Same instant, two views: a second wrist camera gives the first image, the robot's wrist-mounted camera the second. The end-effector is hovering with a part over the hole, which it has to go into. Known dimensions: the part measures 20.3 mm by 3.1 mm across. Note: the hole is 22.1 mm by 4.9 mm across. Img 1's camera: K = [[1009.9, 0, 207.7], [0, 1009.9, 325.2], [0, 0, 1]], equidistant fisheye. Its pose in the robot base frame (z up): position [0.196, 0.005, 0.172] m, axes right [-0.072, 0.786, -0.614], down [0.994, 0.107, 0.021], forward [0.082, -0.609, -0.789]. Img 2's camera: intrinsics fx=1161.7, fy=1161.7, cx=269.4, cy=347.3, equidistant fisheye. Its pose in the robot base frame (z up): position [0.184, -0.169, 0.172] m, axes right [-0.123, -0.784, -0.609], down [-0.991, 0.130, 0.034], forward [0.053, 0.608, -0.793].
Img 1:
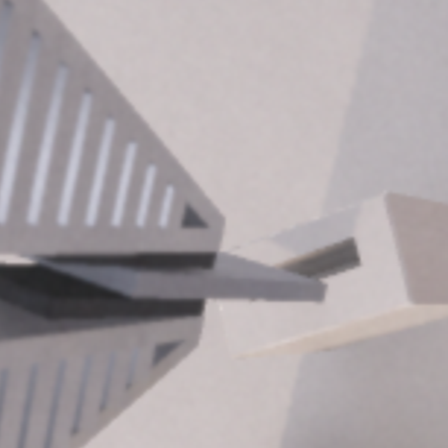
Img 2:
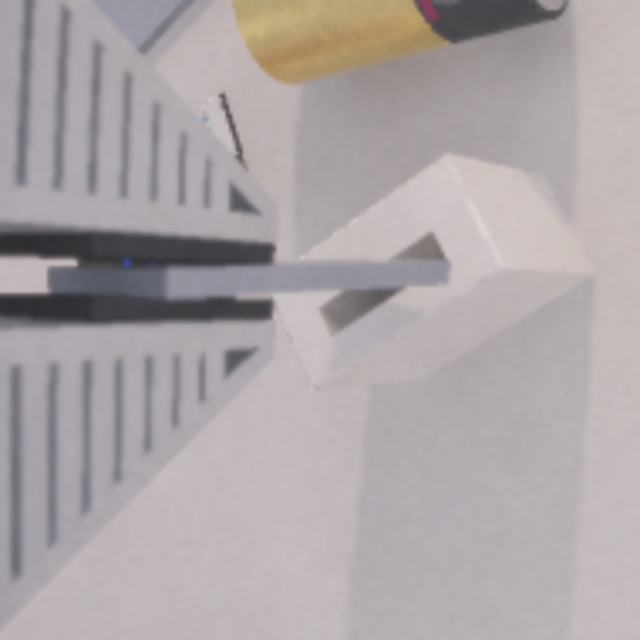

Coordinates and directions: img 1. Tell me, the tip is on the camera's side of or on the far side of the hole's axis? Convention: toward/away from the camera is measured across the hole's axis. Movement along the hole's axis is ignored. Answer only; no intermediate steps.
far side
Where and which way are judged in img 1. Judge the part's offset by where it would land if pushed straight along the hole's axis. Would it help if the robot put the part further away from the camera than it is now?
No
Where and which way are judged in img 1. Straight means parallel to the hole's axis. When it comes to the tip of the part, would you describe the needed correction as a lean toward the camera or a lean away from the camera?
Toward
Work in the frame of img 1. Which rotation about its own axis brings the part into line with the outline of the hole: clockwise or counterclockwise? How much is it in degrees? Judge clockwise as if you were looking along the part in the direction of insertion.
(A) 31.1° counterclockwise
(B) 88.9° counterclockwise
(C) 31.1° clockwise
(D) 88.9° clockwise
A
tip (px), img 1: (272, 276)
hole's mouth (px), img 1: (301, 270)
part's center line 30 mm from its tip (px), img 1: (167, 268)
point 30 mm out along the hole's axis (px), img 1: (184, 265)
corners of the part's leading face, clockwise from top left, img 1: (224, 251), (328, 283), (324, 302), (219, 269)
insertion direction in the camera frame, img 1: [0.61, -0.02, 0.79]
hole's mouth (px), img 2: (380, 285)
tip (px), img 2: (390, 271)
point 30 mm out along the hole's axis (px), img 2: (247, 282)
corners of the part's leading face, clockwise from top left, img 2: (333, 259), (451, 261), (451, 284), (333, 280)
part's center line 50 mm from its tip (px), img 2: (107, 281)
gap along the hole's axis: 2.8 mm
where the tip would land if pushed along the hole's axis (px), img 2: (400, 272)
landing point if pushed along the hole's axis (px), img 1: (282, 276)
